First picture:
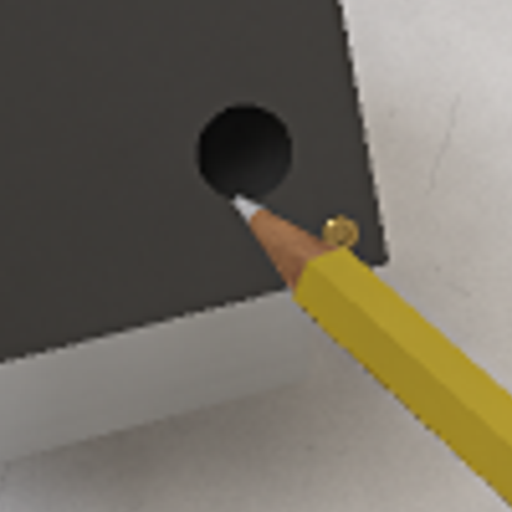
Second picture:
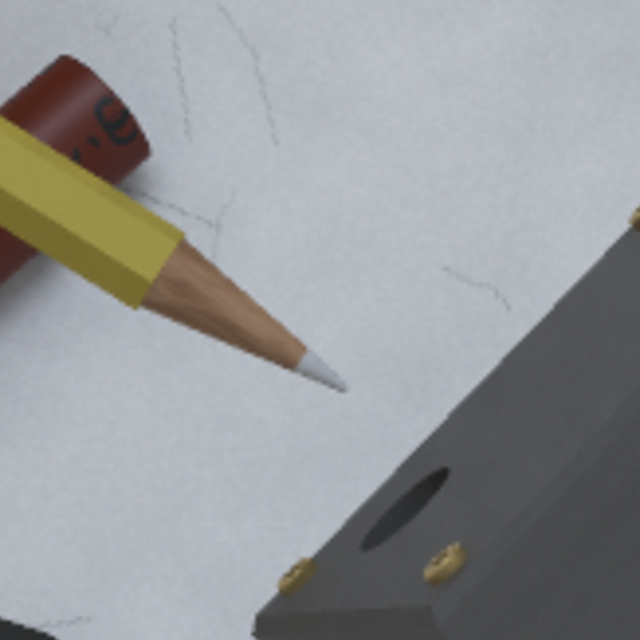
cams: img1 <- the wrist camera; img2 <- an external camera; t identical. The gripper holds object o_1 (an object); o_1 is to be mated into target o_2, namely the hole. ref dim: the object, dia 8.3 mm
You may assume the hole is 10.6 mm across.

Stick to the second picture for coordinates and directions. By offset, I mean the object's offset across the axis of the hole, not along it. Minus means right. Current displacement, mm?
-3.6 mm

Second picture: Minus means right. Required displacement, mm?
3.6 mm

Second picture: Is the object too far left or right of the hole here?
right

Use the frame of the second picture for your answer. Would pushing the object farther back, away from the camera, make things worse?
Yes

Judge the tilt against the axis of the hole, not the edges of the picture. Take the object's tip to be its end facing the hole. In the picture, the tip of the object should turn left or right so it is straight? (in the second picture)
left

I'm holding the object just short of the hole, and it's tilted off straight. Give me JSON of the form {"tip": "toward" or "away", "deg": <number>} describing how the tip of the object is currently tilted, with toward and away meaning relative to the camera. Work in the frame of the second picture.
{"tip": "toward", "deg": 11}

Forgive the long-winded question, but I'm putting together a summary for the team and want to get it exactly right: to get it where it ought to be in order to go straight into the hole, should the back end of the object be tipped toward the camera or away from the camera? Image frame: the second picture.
Toward
